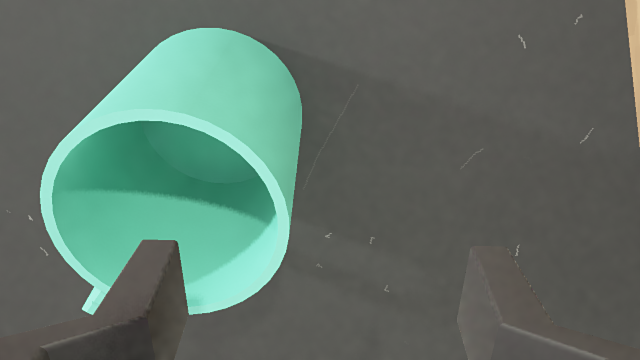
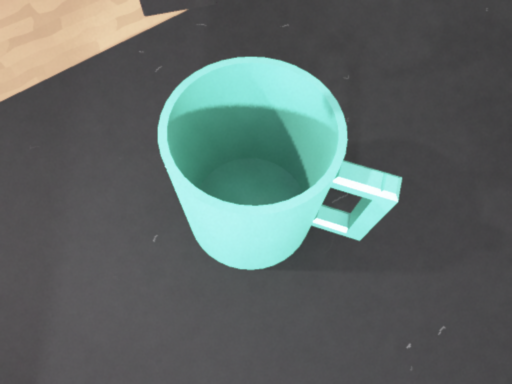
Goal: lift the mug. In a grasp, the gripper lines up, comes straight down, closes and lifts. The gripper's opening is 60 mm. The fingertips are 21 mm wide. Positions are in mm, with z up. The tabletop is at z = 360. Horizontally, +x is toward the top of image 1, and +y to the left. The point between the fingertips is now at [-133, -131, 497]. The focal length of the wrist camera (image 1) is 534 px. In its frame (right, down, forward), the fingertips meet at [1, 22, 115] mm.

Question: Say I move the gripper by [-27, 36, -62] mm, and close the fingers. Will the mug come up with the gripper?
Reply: Yes.
